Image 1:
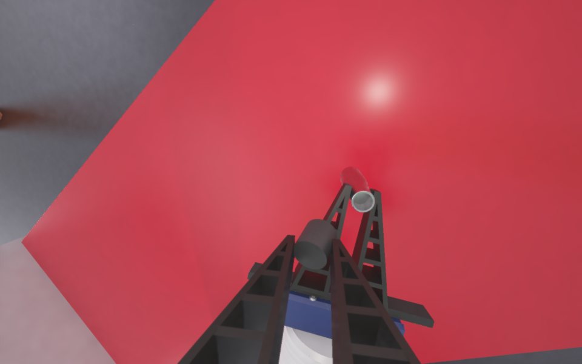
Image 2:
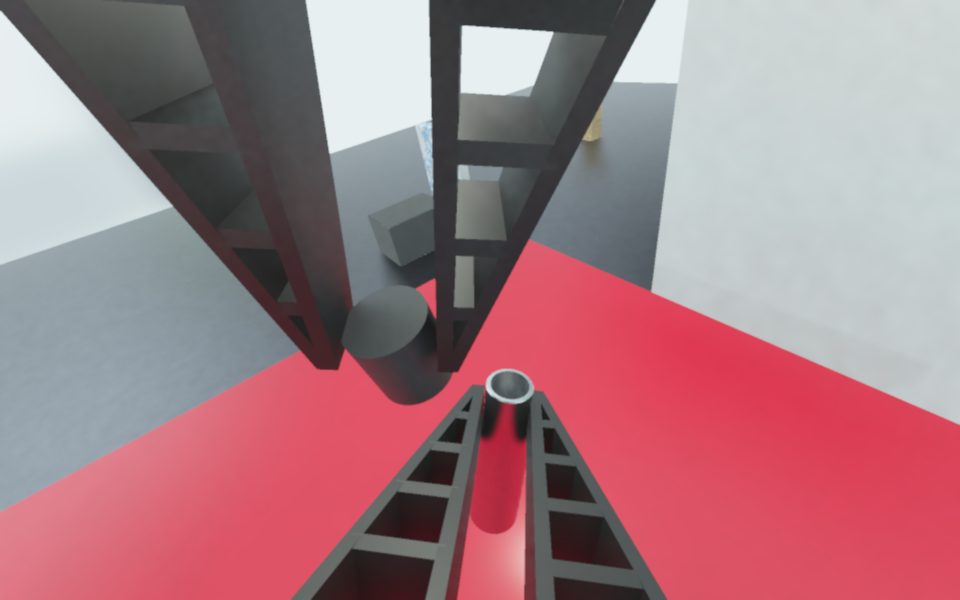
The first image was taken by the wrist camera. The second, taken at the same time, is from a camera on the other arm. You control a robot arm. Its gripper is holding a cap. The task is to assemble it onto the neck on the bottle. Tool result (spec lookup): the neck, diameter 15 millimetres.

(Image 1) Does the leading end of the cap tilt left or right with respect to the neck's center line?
Right
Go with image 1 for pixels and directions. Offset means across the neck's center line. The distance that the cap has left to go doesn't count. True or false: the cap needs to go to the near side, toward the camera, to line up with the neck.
True
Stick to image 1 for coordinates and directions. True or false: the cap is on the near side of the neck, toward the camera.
False
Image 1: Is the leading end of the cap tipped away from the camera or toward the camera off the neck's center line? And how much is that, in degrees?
Toward, 9°
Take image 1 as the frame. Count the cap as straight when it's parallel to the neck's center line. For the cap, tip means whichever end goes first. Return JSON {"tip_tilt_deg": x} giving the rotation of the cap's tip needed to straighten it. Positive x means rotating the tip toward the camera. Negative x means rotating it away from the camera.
{"tip_tilt_deg": -9}
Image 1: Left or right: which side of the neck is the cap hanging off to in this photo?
left
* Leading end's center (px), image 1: (321, 232)
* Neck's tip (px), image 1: (363, 202)
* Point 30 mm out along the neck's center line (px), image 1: (372, 220)
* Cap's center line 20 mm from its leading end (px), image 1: (309, 254)
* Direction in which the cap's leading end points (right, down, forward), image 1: [0.42, -0.46, 0.79]
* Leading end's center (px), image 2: (417, 369)
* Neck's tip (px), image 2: (509, 384)
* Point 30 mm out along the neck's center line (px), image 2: (520, 304)
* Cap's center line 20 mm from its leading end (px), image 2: (384, 320)
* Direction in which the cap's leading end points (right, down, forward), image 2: [0.24, 0.65, 0.72]
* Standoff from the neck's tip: 19 mm
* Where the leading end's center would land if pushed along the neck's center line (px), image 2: (419, 420)
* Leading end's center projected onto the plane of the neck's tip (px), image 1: (321, 219)
